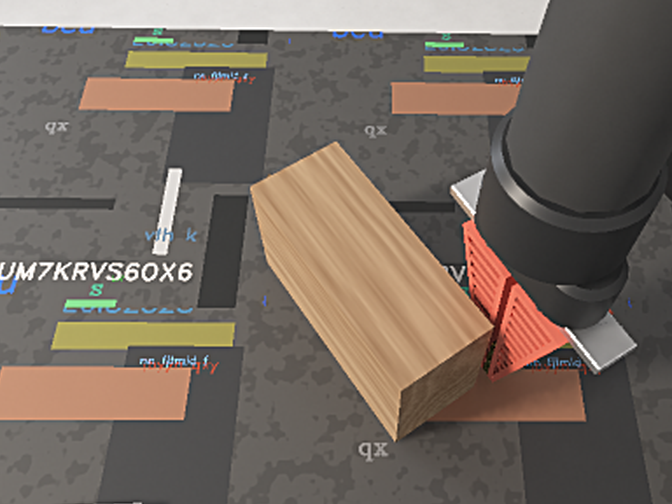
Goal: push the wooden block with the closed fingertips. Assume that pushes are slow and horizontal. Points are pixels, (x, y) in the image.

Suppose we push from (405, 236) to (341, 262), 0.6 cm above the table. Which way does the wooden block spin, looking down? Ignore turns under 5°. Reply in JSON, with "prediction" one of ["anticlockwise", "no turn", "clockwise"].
{"prediction": "anticlockwise"}

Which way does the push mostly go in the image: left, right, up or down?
left
